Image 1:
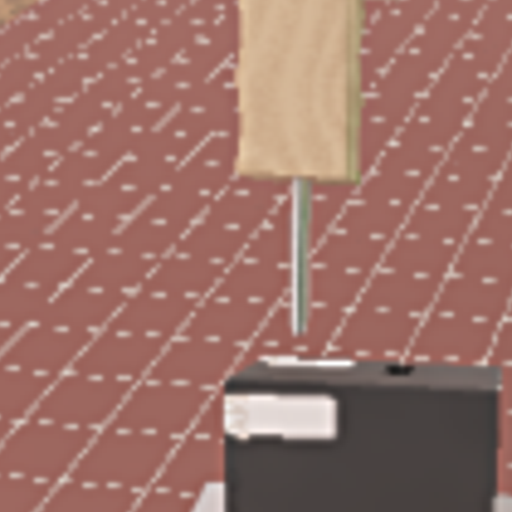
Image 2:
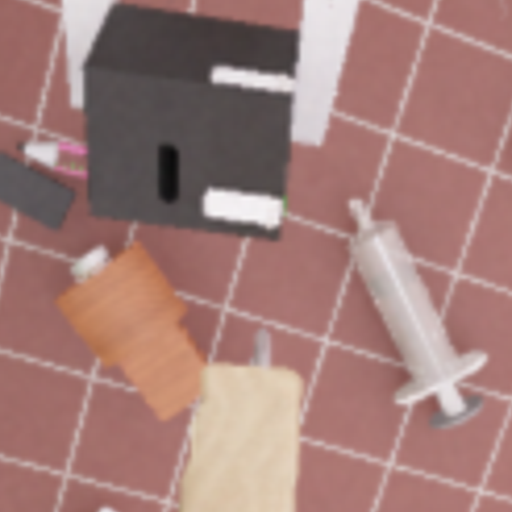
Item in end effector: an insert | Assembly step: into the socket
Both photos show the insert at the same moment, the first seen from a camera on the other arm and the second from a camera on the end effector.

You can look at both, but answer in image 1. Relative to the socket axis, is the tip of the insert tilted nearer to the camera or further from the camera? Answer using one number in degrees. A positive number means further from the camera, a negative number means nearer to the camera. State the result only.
-1
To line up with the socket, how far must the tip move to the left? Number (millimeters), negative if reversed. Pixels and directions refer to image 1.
-11.2
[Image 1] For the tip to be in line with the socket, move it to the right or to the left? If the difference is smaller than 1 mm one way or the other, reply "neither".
right
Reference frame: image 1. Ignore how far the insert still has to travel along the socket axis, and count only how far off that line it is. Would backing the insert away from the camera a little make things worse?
Yes
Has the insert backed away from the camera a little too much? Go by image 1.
Yes
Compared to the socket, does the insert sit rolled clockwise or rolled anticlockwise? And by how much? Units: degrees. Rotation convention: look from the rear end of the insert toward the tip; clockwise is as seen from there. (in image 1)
anticlockwise, 3 degrees
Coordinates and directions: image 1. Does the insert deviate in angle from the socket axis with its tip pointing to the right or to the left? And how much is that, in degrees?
0 degrees
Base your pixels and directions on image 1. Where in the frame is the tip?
[299, 332]
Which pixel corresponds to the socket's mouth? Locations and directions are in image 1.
[399, 370]
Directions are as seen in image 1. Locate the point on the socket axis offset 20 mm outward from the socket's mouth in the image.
[404, 175]
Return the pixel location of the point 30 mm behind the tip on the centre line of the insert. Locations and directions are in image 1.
[303, 79]
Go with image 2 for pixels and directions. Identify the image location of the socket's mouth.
[168, 173]
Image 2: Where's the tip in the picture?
[263, 344]
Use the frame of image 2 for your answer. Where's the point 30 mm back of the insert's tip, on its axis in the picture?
[243, 484]
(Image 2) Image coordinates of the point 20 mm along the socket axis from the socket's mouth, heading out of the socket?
[144, 255]
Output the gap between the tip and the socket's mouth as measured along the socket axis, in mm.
1.1 mm
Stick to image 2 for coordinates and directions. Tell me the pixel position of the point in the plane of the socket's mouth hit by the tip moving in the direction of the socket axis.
[263, 339]
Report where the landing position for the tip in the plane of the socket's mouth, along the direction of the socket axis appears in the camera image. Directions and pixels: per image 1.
[299, 342]
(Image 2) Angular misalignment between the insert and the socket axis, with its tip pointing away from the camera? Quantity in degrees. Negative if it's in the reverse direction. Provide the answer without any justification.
-1
